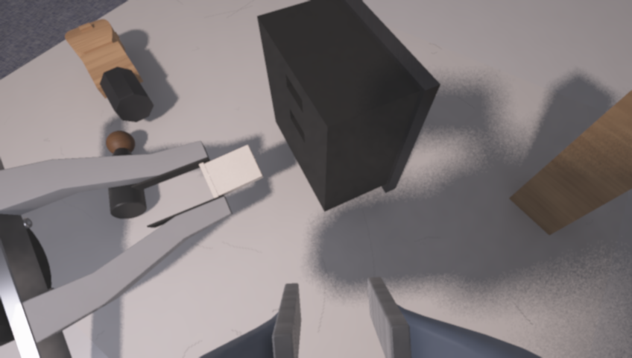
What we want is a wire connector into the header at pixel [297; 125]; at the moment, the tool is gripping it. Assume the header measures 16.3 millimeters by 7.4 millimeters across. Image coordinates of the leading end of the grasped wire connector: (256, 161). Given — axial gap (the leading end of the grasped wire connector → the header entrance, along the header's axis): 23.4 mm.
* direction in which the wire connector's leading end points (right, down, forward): [0.90, -0.42, 0.13]
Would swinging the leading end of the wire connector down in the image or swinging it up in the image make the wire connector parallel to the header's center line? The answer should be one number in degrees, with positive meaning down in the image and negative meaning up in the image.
3
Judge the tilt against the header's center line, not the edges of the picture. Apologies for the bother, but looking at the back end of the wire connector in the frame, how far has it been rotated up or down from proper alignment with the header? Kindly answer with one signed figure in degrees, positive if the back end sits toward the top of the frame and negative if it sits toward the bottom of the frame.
-3°
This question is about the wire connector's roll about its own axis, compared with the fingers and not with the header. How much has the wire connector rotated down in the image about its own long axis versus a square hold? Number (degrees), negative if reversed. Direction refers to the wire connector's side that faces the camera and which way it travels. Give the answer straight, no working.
0
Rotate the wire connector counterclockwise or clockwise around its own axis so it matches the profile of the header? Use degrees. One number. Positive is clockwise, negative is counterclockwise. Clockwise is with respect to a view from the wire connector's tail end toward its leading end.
-22
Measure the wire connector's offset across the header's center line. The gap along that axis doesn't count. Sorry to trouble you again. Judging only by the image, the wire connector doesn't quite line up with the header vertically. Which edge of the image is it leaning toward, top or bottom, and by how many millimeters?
Bottom, 8.4 mm
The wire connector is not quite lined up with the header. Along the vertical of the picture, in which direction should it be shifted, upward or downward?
Upward
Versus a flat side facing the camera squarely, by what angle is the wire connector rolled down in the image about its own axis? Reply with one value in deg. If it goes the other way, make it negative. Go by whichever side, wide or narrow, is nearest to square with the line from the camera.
-12
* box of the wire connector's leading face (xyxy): [248, 144, 263, 177]
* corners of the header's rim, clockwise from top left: (289, 108), (304, 133), (304, 143), (290, 118)
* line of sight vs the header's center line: 77 degrees
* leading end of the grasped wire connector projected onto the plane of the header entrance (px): (302, 143)
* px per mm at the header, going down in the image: 2.2
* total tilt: 5 degrees
